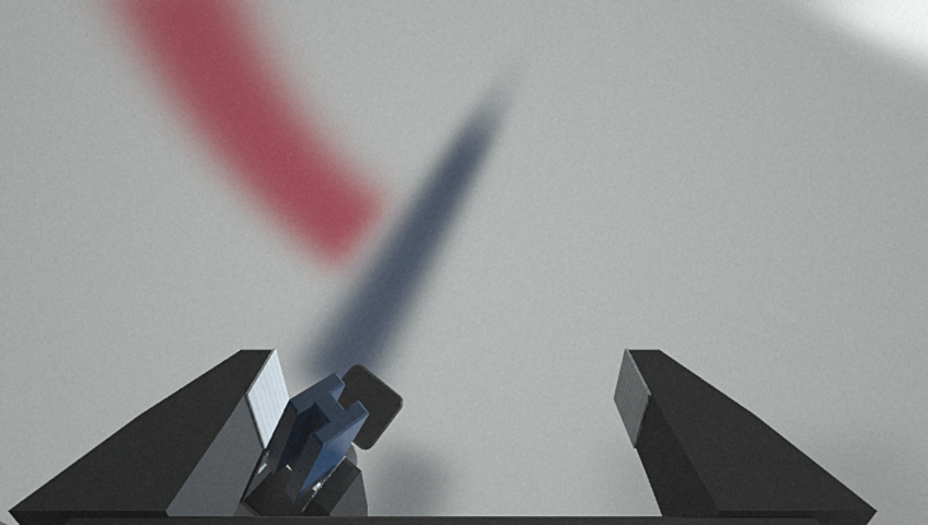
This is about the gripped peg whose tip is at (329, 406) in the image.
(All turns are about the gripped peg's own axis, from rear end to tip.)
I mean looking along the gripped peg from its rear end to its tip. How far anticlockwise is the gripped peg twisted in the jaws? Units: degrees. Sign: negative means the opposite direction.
13

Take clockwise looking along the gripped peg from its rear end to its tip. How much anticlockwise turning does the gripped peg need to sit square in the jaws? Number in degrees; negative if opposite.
-13

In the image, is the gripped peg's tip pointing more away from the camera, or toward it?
toward
